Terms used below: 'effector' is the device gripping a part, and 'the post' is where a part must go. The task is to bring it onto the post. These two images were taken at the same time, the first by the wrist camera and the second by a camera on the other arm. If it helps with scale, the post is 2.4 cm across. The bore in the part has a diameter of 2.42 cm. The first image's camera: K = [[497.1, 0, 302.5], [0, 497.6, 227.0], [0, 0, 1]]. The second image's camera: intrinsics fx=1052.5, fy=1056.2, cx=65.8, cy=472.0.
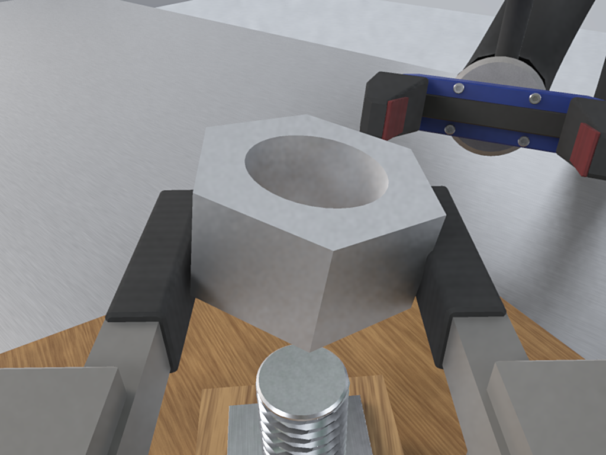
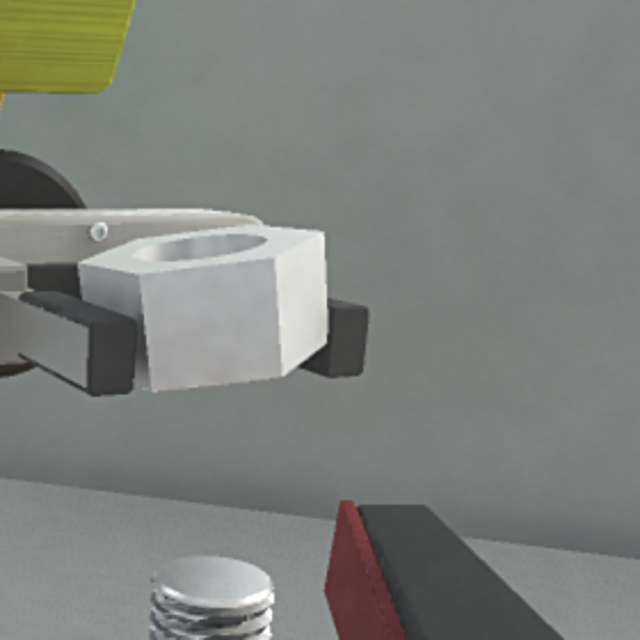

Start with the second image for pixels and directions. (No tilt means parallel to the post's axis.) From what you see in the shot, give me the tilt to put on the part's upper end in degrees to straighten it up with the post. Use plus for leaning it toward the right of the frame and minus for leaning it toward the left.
8°
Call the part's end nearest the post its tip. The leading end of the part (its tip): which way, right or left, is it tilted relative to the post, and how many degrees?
Right, 8°
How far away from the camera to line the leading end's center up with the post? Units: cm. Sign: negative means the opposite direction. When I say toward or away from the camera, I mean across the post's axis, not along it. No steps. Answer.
-0.54
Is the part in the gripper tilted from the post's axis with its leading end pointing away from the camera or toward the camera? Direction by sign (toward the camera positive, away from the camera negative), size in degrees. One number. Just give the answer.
-4
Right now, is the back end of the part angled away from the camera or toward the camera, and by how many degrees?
Toward the camera, 4 degrees
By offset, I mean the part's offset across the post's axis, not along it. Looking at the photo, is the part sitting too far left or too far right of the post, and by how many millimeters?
Too far left, 3.4 mm
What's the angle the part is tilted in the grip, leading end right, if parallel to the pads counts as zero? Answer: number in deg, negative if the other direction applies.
9
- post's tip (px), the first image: (302,376)
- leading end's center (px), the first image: (299,261)
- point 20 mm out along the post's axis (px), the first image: (300,319)
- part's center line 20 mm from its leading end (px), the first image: (316,169)
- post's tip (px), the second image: (213,576)
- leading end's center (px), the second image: (208,356)
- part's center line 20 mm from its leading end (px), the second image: (199,249)
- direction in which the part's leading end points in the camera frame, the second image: [0.13, 0.93, 0.35]
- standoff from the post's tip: 4.19 cm
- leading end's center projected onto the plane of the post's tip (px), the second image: (196,565)
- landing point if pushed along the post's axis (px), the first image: (302,399)
